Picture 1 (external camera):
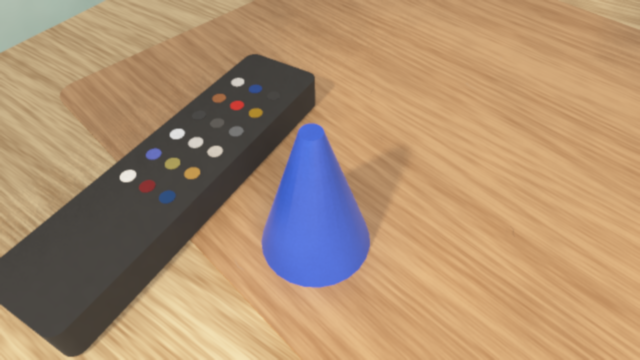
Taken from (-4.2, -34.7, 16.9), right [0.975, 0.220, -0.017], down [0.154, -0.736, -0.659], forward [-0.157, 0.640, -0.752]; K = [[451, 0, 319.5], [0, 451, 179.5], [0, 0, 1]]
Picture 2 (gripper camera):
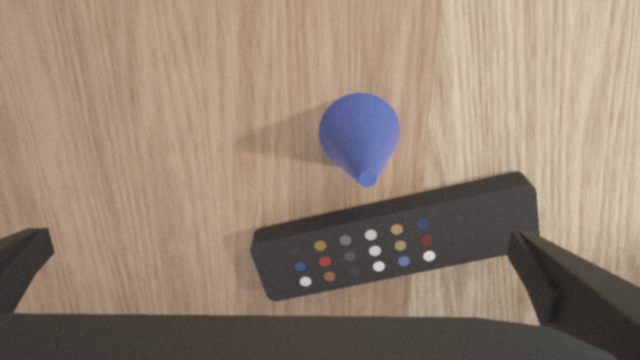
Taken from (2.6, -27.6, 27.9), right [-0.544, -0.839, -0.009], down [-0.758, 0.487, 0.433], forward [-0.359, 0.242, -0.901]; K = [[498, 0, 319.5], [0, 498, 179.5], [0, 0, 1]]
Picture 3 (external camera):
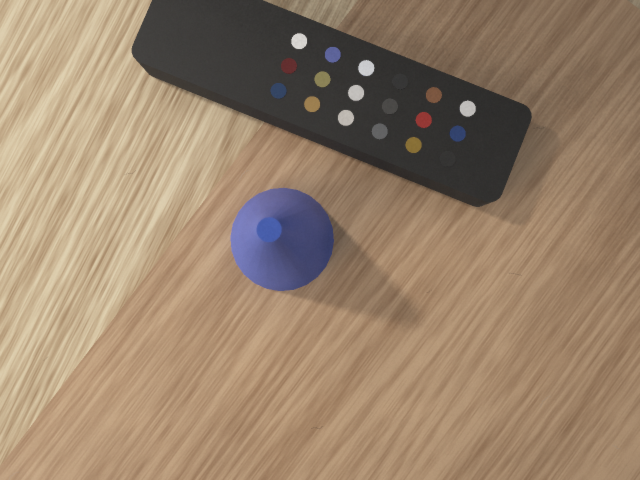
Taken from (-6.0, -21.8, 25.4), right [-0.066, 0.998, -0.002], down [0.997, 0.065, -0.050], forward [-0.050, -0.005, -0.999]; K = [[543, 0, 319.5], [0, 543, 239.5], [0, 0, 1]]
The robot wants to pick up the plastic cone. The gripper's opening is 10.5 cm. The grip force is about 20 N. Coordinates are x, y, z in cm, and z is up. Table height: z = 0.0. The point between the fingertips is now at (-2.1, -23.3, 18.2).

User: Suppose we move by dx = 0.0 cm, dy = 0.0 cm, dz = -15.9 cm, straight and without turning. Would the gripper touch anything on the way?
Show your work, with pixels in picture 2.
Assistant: Path of the gripper's tip: (279, 241) to (304, 74)
Height above the table: 18.2 cm to 2.2 cm
Nothing is in the way.
Answer: No.

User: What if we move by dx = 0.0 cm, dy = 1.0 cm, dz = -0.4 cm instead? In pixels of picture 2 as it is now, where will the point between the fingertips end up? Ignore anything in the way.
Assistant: (246, 251)

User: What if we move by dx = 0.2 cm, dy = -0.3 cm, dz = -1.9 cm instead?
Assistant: (290, 191)

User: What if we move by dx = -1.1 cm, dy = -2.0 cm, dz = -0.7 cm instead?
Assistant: (377, 219)

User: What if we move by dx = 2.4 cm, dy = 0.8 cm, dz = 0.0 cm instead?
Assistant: (186, 177)

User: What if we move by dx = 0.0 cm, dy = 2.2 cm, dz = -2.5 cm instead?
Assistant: (222, 230)

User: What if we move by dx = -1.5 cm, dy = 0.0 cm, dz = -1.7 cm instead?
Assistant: (315, 245)

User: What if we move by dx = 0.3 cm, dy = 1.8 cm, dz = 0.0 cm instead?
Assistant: (208, 267)
